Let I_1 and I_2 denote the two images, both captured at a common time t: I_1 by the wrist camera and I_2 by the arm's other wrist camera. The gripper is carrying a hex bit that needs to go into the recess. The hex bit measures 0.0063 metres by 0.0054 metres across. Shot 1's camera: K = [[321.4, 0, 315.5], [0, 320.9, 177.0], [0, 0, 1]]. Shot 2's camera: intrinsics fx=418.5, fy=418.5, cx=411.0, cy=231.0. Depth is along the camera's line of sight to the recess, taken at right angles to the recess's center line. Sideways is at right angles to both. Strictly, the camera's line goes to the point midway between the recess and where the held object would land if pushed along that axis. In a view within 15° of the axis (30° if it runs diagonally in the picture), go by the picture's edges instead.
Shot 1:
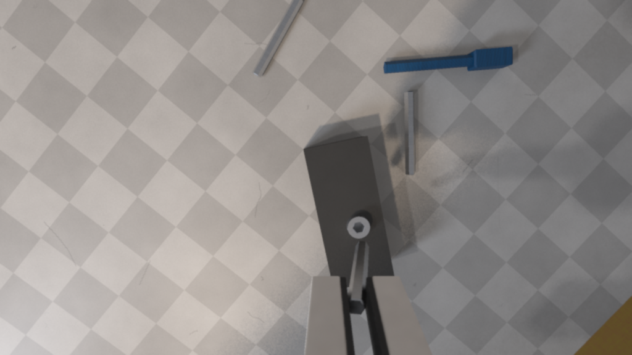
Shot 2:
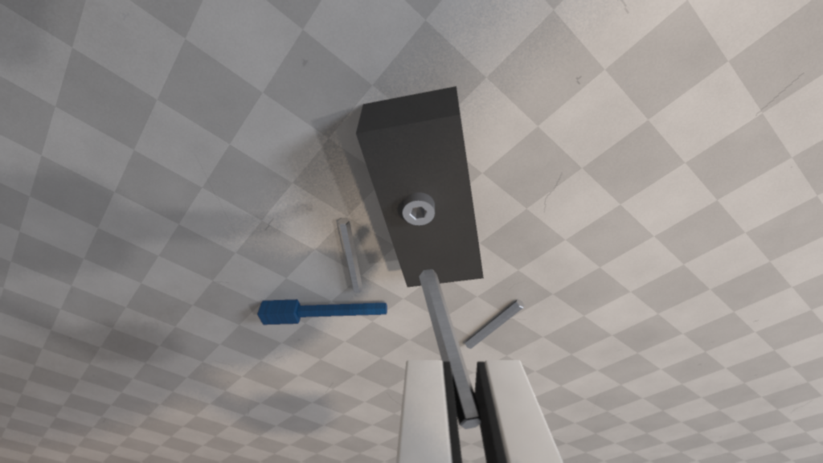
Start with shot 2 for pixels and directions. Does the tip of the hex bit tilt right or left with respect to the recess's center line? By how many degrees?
12° left
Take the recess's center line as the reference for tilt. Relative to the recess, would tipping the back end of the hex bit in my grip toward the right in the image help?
No
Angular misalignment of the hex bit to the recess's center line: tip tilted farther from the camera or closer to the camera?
Farther
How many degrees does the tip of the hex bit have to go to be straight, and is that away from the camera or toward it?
2°, toward the camera
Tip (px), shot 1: (362, 246)
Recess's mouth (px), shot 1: (358, 227)
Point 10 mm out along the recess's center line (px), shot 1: (361, 232)
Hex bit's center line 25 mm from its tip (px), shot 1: (359, 268)
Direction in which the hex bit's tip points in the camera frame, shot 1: [0.18, -0.16, 0.97]
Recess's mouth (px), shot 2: (418, 213)
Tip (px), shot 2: (427, 274)
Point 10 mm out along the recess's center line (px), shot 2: (418, 229)
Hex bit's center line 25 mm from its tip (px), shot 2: (444, 332)
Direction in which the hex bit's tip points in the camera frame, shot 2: [-0.18, -0.63, 0.76]
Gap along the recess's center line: 33 mm
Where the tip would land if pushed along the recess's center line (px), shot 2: (427, 213)
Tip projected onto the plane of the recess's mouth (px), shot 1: (352, 227)
